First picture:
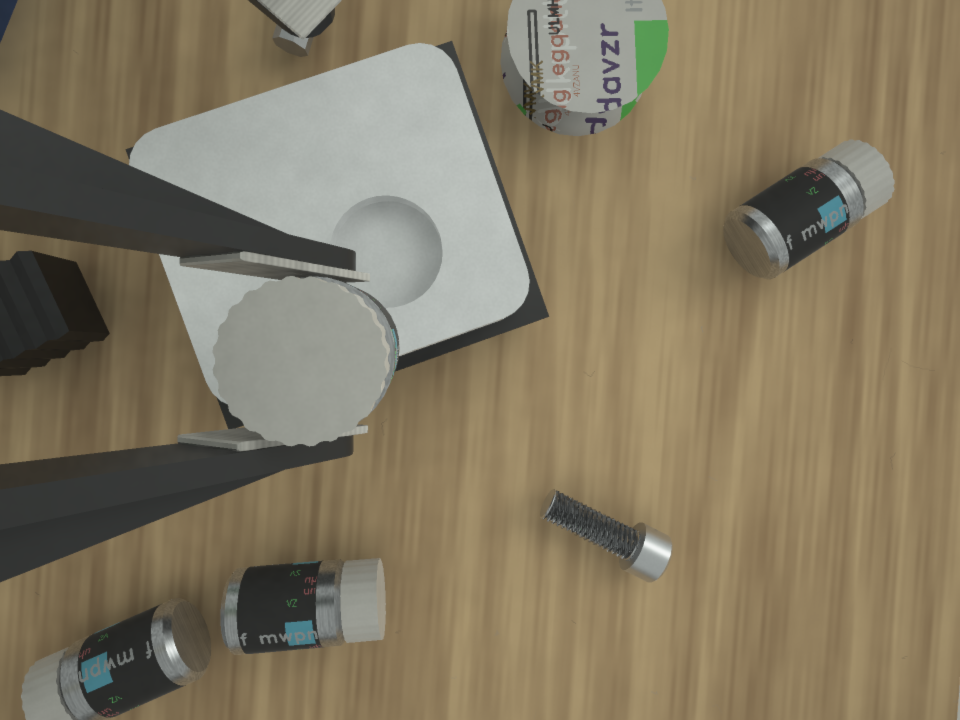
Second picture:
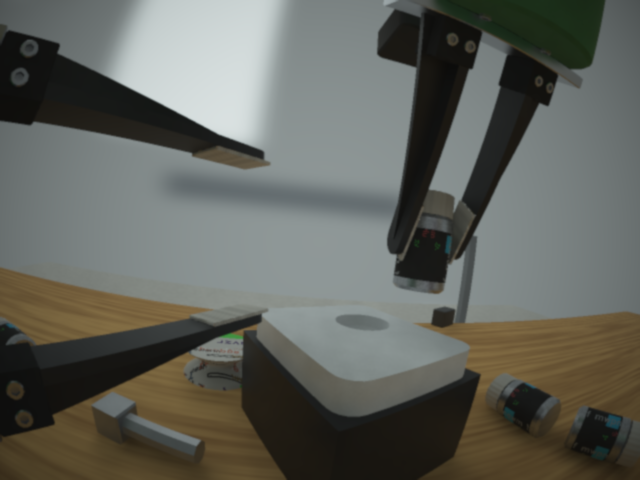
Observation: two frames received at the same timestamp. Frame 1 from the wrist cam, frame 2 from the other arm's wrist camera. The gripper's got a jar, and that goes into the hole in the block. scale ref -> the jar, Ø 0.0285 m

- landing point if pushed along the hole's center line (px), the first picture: [351, 347]
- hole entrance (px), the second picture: [362, 321]
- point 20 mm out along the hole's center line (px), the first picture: [378, 238]
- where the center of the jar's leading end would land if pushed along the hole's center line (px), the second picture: [411, 327]
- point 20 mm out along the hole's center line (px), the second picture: [367, 286]
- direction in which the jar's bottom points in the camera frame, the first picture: [-0.10, -0.07, 0.99]
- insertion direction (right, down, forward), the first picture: [-0.05, -0.01, 1.00]
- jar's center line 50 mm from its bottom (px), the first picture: [302, 361]
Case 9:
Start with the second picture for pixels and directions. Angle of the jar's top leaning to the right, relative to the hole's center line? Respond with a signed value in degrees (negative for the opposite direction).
2.1
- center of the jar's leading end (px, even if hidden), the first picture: [339, 346]
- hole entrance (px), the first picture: [386, 251]
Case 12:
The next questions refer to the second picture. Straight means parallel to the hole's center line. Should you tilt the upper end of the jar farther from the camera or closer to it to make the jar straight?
closer
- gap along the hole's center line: 20.9 mm
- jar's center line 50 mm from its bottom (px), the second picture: [430, 198]
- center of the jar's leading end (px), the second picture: [417, 289]
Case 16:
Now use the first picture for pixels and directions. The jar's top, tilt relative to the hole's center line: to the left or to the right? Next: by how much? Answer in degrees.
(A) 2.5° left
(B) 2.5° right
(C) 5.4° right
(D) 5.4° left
B
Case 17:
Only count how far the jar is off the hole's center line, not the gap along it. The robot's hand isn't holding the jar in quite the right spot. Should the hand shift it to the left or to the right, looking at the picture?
It should shift it to the right.
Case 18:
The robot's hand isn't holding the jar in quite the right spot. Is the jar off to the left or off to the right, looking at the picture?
It's off to the left.
